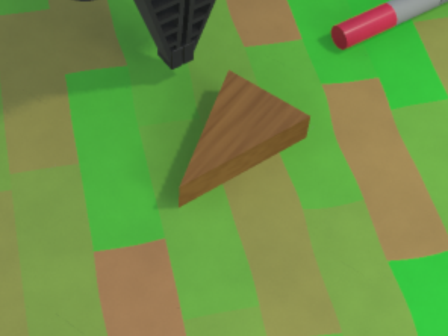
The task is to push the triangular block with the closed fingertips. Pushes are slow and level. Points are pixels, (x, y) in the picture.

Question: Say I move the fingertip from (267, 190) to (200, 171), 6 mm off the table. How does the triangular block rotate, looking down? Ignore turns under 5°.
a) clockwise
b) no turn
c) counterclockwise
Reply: a
